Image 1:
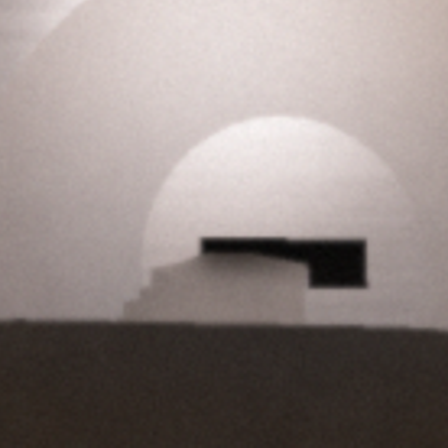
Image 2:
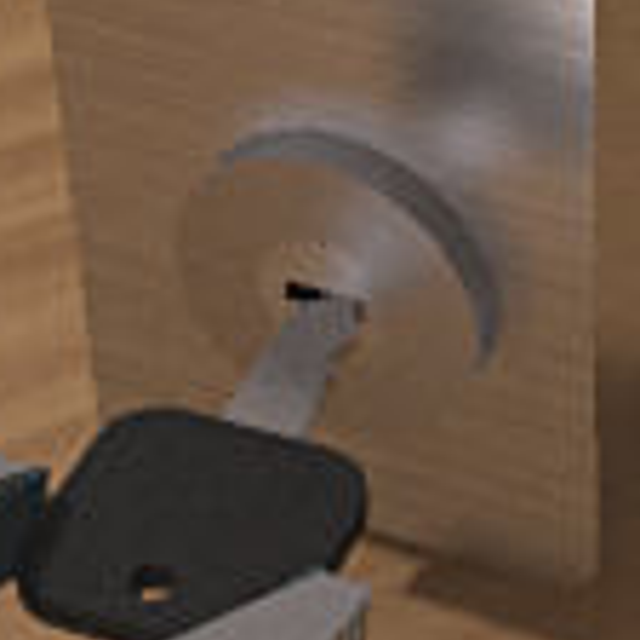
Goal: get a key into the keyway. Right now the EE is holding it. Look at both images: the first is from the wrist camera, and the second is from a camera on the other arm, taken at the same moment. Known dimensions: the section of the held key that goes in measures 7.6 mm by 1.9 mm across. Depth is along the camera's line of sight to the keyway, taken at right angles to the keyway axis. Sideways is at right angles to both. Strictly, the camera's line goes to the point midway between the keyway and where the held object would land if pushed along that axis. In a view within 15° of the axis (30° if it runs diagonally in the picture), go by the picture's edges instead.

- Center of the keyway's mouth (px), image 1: (283, 262)
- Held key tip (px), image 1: (228, 273)
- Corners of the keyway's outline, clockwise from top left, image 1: (199, 236), (366, 238), (367, 289), (199, 287)
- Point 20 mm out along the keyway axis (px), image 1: (298, 335)
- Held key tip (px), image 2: (347, 304)
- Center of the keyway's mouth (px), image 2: (323, 300)
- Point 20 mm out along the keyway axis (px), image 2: (220, 437)
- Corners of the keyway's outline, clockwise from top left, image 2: (284, 279), (362, 301), (363, 320), (285, 298)
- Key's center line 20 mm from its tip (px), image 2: (255, 441)
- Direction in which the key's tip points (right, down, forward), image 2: [0.38, -0.51, 0.77]
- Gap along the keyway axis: 0 mm
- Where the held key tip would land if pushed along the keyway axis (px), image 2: (348, 303)
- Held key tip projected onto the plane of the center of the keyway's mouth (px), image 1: (228, 273)

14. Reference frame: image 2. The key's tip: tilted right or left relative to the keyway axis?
Left

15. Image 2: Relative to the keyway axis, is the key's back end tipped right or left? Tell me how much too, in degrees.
Right, 2°

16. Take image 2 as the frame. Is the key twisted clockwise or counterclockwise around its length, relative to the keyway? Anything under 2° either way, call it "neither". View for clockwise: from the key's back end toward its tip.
neither

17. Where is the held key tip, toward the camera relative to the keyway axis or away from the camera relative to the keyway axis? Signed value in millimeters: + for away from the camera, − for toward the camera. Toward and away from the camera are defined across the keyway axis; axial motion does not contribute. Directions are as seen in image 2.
-2

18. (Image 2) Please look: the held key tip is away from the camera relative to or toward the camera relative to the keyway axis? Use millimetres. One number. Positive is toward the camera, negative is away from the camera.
2

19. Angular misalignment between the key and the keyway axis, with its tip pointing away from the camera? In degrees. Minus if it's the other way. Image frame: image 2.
3

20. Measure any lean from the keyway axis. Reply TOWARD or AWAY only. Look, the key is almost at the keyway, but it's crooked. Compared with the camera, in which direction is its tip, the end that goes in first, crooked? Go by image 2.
AWAY
